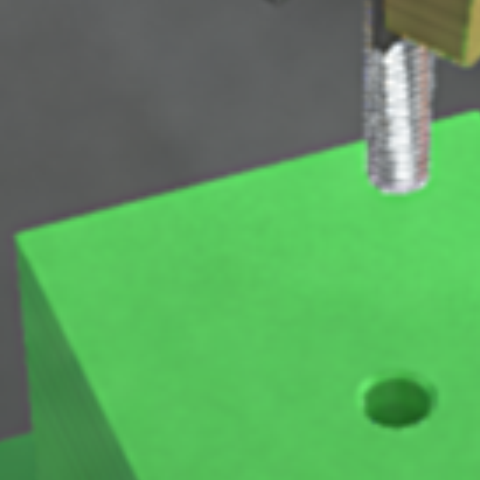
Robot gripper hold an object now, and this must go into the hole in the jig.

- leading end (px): (397, 174)
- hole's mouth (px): (396, 398)
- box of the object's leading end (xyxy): [364, 152, 430, 196]
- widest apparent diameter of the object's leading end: 66 px
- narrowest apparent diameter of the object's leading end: 43 px
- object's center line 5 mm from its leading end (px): (399, 90)
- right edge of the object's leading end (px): (430, 174)
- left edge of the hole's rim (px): (361, 398)
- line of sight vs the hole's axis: 45°
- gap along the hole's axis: 1.47 cm
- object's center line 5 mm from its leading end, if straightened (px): (399, 89)
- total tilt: 0°
